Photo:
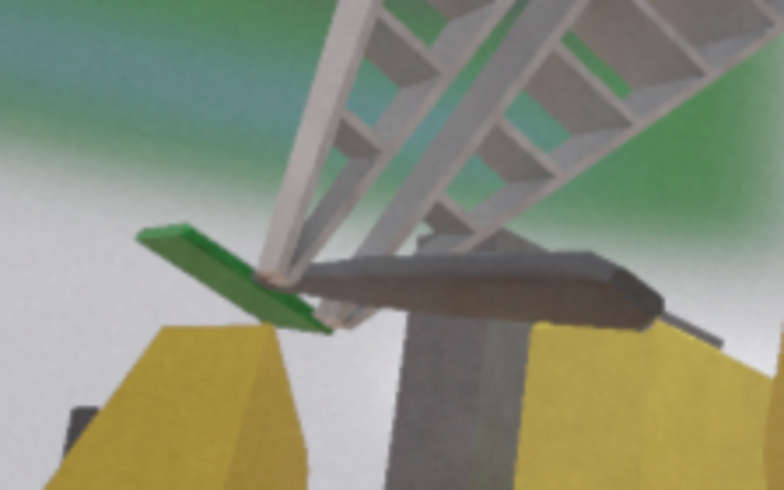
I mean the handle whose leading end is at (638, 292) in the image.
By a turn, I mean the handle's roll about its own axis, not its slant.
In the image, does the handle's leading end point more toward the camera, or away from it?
toward
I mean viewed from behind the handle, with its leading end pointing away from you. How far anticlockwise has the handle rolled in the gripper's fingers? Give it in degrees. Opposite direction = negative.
-4
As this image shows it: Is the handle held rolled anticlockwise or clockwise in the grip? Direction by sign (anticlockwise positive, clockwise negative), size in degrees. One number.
4
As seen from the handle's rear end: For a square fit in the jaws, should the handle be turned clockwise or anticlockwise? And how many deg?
4° anticlockwise
